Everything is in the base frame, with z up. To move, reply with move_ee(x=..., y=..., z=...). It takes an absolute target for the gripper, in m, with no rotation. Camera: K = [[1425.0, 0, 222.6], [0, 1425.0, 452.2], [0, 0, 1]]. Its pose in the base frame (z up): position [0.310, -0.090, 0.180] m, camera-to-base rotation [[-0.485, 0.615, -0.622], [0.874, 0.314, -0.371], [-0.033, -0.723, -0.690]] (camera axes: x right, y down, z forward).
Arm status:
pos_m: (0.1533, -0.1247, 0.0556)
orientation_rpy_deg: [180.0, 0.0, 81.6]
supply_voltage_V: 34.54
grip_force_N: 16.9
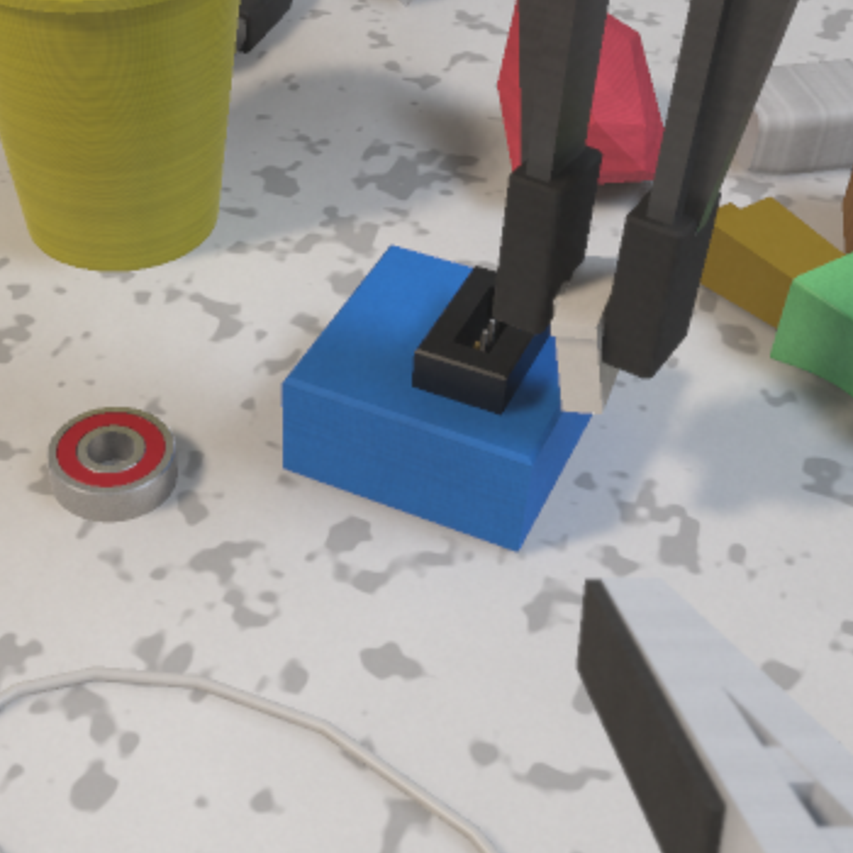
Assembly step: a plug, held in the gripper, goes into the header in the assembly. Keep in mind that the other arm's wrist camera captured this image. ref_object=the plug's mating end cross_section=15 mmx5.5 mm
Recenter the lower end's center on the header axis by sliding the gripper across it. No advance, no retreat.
move_ee(x=0.1449, y=-0.1435, z=0.0556)

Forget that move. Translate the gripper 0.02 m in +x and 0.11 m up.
move_ee(x=0.1733, y=-0.1247, z=0.1656)
